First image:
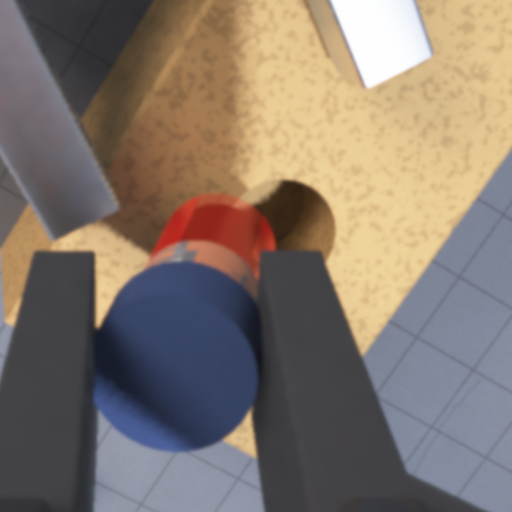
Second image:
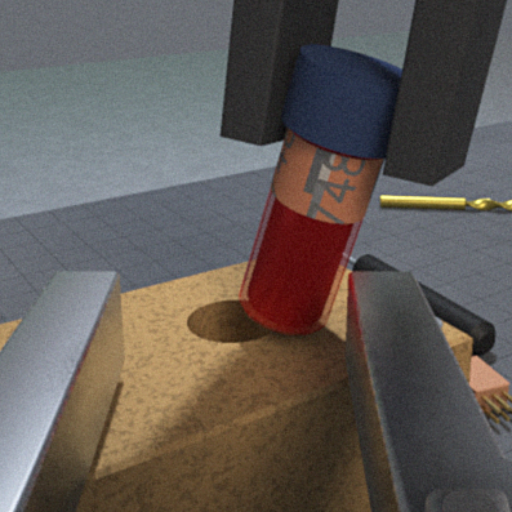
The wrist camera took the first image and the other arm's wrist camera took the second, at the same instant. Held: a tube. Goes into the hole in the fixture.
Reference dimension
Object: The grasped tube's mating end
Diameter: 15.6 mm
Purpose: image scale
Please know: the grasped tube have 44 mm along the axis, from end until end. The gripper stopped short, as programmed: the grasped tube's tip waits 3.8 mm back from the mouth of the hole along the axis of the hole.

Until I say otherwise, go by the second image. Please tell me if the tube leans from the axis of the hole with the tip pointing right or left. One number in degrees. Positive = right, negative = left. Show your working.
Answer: Tip at [282, 310]
30 mm back along its center line: [334, 149]
If it were straight, that would be at [280, 137]
The difference has a component of 52.4 px right
At about 6.41 px/mm, that's 52.4 / 6.41 = 8.2 mm
Its back end leans asin(8.2 / 30) = 16° that way, so its tip points left
Final answer: -16

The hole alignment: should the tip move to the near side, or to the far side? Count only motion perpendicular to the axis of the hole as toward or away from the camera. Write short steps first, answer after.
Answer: The second image: tip at [282, 310], hole at [233, 320]
The first image: tip at [219, 246], hole at [279, 235]
Let g be the gap along the axis, d the offset away from the second image's camera, and s the offset to the right in the second image
s ≈ 8.4 mm
In the second image it looks 1.3 mm out along the axis: 0.89 g + 0.46 d - 0.02 s = 1.3
In the first image it looks -3.9 mm out along the axis: 0.36 g + 0.92 d - 0.17 s = -3.9
Solving: g = 3.8 mm, d = -4.2 mm
Final answer: far side

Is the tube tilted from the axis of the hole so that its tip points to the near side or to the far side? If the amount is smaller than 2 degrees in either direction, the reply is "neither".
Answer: far side

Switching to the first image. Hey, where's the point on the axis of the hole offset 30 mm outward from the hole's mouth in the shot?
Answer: [333, 306]

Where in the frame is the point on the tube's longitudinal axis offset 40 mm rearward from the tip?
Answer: [175, 362]

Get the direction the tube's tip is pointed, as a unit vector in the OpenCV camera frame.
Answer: [0.17, -0.39, 0.90]

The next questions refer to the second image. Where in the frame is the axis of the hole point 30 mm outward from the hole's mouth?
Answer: [228, 154]

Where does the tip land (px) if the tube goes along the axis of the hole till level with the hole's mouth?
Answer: [282, 330]

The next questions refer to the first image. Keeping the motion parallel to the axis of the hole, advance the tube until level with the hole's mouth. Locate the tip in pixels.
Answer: [214, 238]
